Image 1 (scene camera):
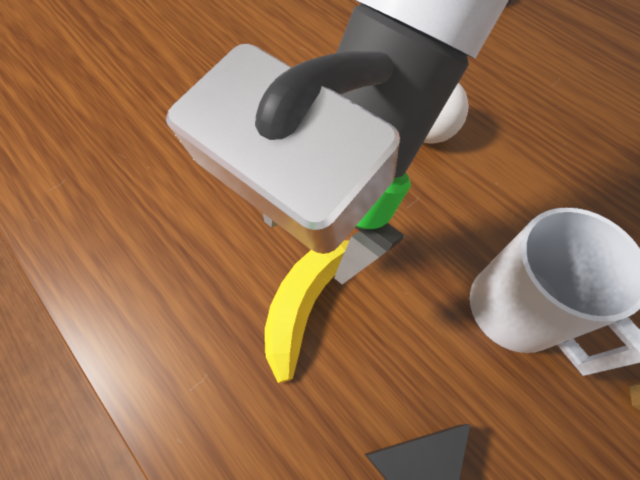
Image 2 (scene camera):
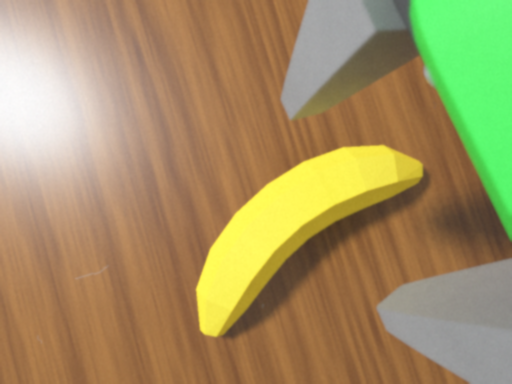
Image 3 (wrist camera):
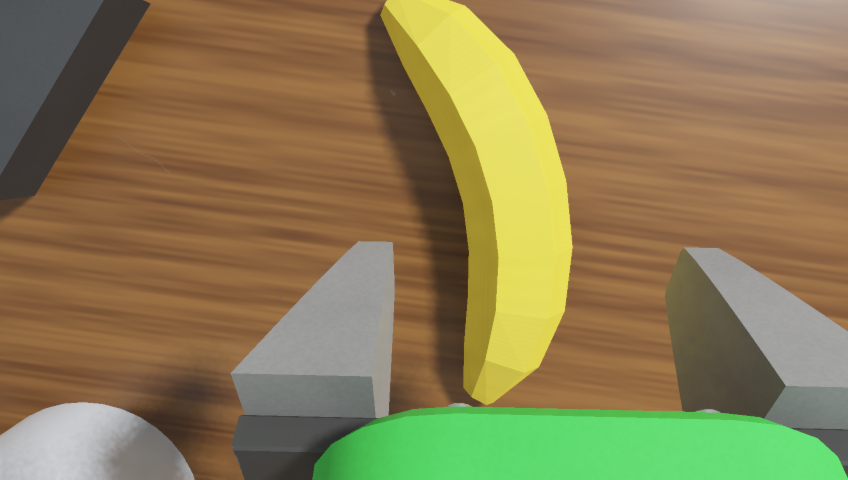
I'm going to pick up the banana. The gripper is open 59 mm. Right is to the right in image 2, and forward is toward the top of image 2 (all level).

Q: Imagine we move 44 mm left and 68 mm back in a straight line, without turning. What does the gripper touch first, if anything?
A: Nothing
